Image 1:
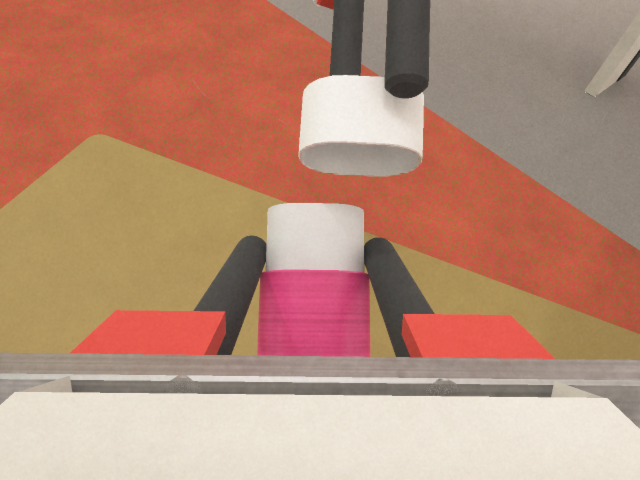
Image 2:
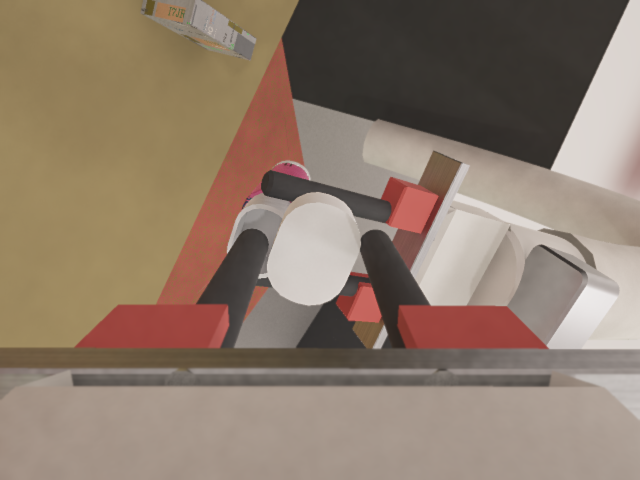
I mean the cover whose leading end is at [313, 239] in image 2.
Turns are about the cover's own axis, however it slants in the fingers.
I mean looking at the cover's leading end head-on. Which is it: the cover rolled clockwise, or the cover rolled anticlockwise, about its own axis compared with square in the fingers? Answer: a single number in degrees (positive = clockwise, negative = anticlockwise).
-22

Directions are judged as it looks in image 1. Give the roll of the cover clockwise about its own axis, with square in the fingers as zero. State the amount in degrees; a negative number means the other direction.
-22

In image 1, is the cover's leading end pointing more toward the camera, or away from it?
Toward
